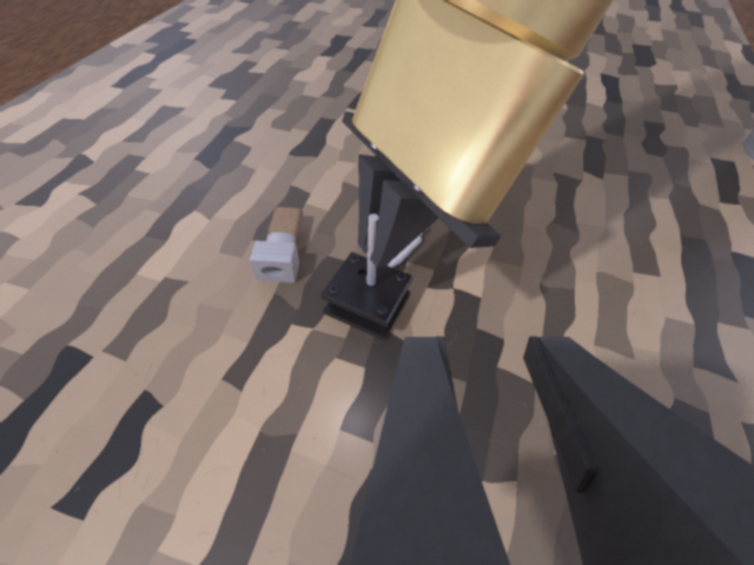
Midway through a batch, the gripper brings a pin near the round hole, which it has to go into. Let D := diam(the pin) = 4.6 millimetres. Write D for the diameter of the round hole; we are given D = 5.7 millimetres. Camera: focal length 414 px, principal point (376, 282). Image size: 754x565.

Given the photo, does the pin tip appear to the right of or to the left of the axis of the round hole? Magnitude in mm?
Right, 5 mm
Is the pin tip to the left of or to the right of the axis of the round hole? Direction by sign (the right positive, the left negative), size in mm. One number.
5
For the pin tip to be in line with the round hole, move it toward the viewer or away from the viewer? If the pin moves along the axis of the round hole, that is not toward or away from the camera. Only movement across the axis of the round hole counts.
Away
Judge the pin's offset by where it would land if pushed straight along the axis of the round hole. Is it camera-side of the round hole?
Yes.
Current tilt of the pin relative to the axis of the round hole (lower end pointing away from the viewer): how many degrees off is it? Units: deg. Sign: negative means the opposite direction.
2
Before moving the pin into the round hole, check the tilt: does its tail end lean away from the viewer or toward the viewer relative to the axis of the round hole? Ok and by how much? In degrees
Toward, 2°
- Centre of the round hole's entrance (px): (362, 272)
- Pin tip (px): (371, 282)
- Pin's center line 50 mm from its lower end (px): (373, 220)
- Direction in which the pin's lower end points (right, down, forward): [-0.03, 0.58, 0.81]
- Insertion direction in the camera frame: [-0.03, 0.61, 0.79]
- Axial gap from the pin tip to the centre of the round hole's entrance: 2 mm
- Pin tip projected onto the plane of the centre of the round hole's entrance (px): (371, 284)
